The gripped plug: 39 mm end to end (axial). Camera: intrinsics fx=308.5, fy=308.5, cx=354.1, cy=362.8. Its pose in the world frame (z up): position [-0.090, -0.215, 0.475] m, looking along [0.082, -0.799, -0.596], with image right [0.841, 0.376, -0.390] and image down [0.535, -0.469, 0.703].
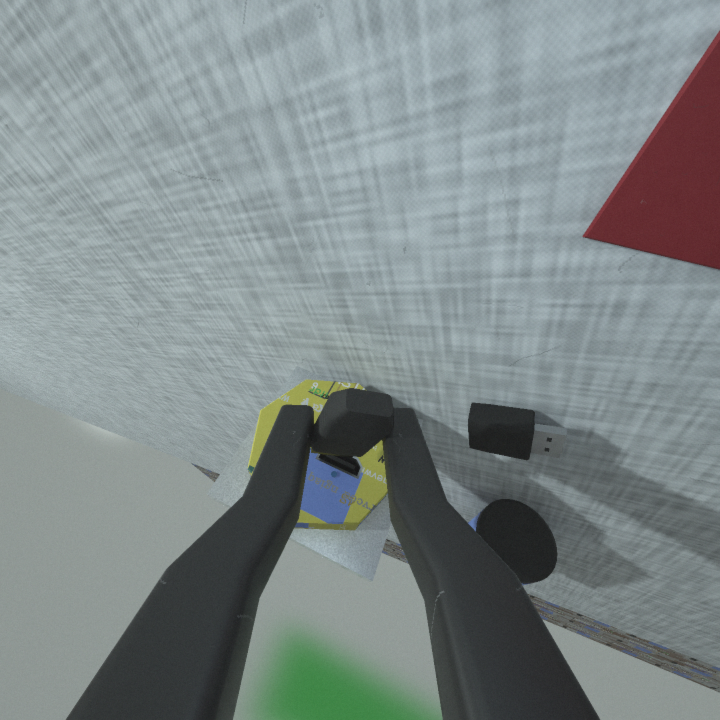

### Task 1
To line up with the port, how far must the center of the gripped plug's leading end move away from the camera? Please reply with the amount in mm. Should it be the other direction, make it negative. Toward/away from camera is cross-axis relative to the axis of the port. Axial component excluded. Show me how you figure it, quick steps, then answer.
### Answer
Tip at (332, 448), port at (340, 460)
Gap along the axis ≈ 6.4 mm
Pushed straight in, it lands at (330, 455)
Its miss has a component of 2.2 px farther from the camera
Scale that way ≈ 2.79 px/mm
Offset = 2.2 / 2.79 = 0.8 mm
=> -0.8

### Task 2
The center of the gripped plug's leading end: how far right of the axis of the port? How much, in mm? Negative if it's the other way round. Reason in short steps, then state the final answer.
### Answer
Tip at (332, 448), port at (340, 460)
Gap along the axis ≈ 6.4 mm
Pushed straight in, it lands at (330, 455)
Its miss has a component of 10.4 px left
Scale that way ≈ 2.84 px/mm
Offset = 10.4 / 2.84 = 3.7 mm
=> -3.7

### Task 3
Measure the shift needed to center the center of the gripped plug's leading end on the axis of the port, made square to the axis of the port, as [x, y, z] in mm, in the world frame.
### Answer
[3.6, 1.1, -0.1]

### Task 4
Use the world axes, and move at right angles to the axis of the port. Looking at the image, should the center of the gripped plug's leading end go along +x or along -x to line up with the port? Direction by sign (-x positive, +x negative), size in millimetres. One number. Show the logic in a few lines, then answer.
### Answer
Move right ≈ 3.7 mm, along [0.93, 0.28, -0.24]
Move farther from the camera ≈ -0.8 mm, along [-0.23, -0.07, -0.97]
x: 3.7 × 0.93 + -0.8 × -0.23 = 3.6 mm
=> -3.6

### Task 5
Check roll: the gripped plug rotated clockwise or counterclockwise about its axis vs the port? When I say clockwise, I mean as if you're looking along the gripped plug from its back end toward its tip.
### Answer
counterclockwise

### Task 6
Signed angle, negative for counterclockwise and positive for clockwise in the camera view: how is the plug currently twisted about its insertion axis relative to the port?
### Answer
-22°

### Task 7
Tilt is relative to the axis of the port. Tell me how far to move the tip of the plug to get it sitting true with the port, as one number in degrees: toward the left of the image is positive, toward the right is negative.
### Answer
-10°

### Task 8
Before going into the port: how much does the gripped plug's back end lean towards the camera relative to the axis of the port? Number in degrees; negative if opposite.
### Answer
4

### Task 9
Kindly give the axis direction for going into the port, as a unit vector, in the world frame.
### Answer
[0.28, -0.96, 0.00]
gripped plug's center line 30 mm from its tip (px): (358, 416)
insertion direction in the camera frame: [-0.12, 0.60, 0.79]
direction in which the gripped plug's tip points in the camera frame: [-0.29, 0.51, 0.81]
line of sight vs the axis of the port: 20°
